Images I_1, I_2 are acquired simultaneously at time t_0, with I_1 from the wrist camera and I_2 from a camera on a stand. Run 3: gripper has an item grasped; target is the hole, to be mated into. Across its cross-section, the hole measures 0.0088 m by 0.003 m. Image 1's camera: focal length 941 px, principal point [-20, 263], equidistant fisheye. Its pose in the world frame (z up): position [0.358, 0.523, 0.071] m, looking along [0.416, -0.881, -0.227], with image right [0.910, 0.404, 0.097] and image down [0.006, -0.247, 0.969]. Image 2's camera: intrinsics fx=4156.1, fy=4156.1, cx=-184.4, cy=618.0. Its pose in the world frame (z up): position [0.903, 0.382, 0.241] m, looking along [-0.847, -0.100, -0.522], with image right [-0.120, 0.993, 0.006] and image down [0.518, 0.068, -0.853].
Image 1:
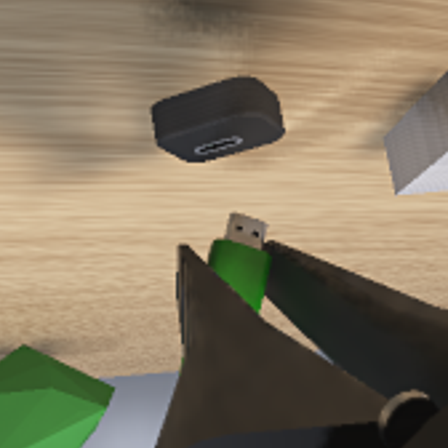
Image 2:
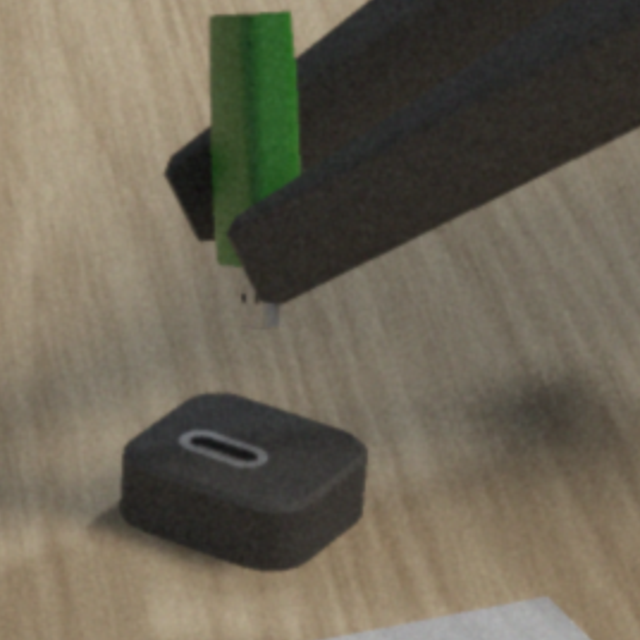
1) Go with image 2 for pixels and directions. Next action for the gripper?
Swing the item's back end 6 deg right and 23 deg toward the camera, pivoting on its tip. Turn it 36 deg counterclockwise, as seen from its back end. Move the item 3.4 mm left and 1.9 mm away from the camera. Then guide it straight in.

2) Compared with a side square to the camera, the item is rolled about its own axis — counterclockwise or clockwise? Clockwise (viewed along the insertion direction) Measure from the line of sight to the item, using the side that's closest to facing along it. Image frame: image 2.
counterclockwise
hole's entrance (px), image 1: [218, 145]
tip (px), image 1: [249, 218]
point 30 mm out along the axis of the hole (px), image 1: [241, 284]
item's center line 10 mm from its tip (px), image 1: [238, 263]
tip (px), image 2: [261, 327]
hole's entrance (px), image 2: [223, 449]
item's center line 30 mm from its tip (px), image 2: [251, 58]
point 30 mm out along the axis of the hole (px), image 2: [239, 213]
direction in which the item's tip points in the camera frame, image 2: [0.05, 0.99, 0.14]
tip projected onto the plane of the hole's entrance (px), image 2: [252, 459]
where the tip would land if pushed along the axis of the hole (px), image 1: [235, 140]

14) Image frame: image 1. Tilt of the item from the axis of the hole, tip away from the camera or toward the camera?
away
